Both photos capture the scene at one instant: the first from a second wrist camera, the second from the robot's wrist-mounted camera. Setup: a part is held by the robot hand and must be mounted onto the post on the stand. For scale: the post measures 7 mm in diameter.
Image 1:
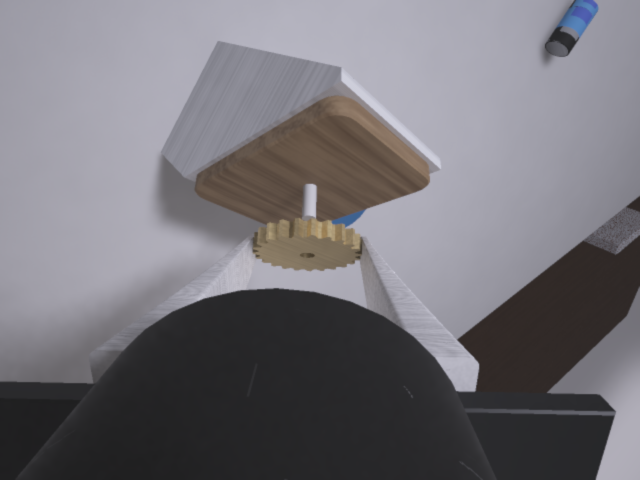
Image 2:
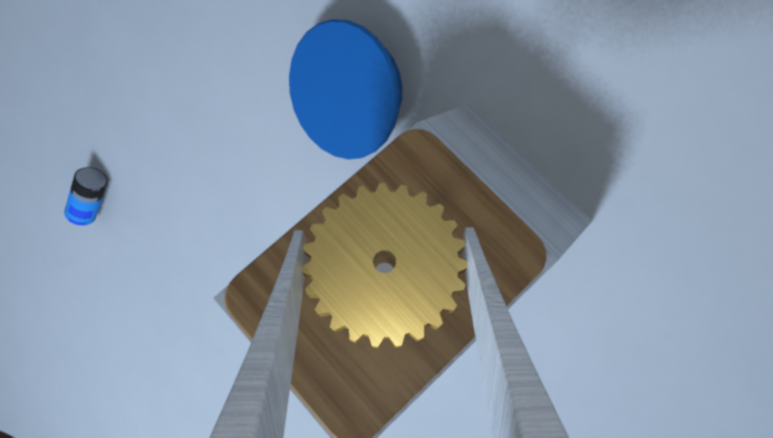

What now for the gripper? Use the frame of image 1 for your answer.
It's lined up and straight, so push it straight on.
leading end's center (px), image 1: (307, 240)
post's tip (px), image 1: (308, 218)
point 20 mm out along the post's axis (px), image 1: (307, 256)
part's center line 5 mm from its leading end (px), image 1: (307, 249)
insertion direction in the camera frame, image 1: [0.02, -0.93, 0.37]
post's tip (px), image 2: (384, 272)
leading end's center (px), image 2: (384, 266)
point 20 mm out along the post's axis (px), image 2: (384, 261)
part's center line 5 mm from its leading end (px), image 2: (384, 263)
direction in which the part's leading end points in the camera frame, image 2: [0.01, 0.28, 0.96]
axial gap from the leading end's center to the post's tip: 11.7 mm
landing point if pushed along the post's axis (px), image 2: (384, 272)
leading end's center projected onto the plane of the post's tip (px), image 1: (308, 218)
